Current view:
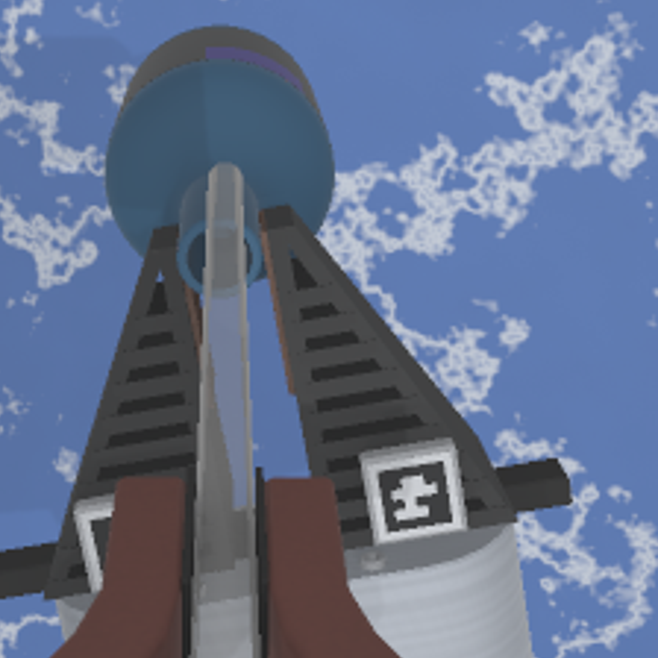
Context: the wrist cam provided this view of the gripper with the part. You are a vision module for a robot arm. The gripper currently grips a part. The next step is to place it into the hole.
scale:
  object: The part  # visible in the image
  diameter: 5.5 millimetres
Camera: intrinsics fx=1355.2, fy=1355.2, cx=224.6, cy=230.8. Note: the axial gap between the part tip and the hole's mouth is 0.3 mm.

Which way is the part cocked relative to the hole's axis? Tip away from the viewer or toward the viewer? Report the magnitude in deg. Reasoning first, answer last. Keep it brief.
If it were straight, the part would be seen about 14° from end-on
It's seen about 18° from end-on
Its back end leans 18 - 14 = 4° away from the viewer, so its tip points toward the viewer
=> toward, 4 degrees
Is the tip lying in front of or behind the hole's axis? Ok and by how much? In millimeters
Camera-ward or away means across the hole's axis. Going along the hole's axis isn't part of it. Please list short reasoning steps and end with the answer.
Tip at (225, 178), hole at (219, 258)
Gap along the axis ≈ 0.3 mm
Pushed straight in, it lands at (225, 178)
Its miss has a component of 80.4 px toward the viewer
Scale that way ≈ 5.8 px/mm
Offset = 80.4 / 5.8 = 13.9 mm
=> in front, 13.9 mm
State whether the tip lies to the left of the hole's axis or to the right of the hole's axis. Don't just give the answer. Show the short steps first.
Tip at (225, 178), hole at (219, 258)
Gap along the axis ≈ 0.3 mm
Pushed straight in, it lands at (225, 178)
Its miss has a component of 6.1 px to the right
Scale that way ≈ 6.03 px/mm
Offset = 6.1 / 6.03 = 1.0 mm
=> right
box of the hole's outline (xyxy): [186, 227, 252, 289]
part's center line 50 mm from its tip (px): (225, 297)
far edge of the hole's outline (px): (219, 289)
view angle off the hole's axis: 18 degrees
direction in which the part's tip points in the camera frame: [0.00, -0.34, 0.94]
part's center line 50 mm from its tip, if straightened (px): (226, 273)
